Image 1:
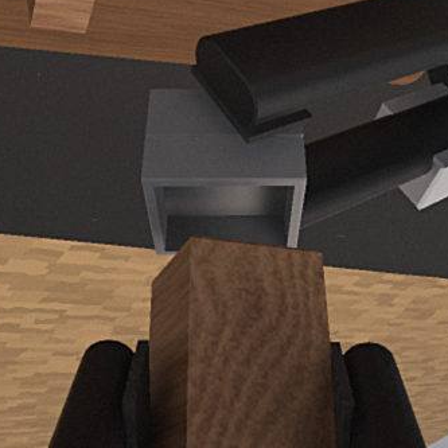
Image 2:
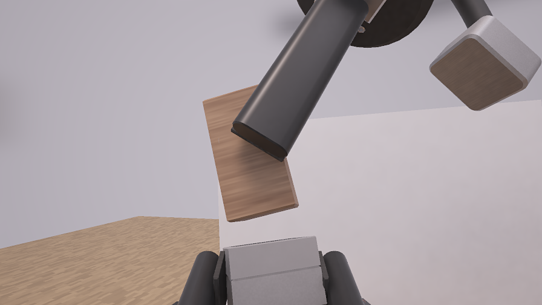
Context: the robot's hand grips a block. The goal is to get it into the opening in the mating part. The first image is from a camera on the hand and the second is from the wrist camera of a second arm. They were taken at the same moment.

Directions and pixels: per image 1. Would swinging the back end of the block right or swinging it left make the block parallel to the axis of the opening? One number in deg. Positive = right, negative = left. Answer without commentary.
-1

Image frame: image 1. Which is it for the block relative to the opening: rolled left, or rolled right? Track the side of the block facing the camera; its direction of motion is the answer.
Right

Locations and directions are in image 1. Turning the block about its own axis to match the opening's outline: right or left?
Left

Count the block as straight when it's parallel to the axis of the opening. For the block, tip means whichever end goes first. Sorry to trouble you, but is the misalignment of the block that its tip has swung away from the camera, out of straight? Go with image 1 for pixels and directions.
No

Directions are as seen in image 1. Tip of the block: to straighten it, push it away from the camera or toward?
Away

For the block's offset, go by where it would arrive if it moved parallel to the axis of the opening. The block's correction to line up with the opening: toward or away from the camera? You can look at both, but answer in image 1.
Away

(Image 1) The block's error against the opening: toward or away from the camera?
Toward

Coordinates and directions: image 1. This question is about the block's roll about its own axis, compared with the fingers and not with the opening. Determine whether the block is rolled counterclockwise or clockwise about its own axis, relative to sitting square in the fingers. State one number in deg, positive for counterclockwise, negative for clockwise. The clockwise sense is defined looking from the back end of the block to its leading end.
-21

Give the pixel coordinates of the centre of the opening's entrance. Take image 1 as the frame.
(224, 221)

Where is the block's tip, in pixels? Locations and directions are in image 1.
(233, 264)

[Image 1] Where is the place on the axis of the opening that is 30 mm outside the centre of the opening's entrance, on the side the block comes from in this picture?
(223, 363)

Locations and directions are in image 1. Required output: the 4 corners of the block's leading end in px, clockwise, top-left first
(193, 235), (316, 250), (265, 287), (156, 277)

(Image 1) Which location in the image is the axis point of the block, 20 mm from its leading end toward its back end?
(234, 368)

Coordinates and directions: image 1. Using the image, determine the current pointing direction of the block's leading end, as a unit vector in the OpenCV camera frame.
[-0.02, -0.85, 0.53]

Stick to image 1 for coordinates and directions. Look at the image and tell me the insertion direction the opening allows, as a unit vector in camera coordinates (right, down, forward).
[-0.01, -0.78, 0.63]

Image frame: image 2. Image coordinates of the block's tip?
(266, 214)

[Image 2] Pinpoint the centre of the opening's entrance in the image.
(264, 242)

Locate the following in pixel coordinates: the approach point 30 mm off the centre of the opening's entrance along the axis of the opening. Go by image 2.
(256, 170)

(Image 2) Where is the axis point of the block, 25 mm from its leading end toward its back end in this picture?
(253, 156)

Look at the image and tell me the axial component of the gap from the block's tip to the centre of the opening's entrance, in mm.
10.9

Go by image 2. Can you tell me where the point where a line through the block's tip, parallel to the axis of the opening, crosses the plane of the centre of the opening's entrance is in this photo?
(270, 241)

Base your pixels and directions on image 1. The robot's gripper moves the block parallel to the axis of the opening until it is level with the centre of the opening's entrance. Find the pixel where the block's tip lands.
(233, 216)

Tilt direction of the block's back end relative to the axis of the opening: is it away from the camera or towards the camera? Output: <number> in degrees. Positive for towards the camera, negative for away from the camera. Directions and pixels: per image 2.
2

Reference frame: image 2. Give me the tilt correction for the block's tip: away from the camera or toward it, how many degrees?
Toward the camera, 2°

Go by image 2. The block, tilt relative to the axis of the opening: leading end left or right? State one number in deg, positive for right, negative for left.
6

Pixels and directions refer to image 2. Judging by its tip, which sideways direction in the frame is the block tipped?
Right
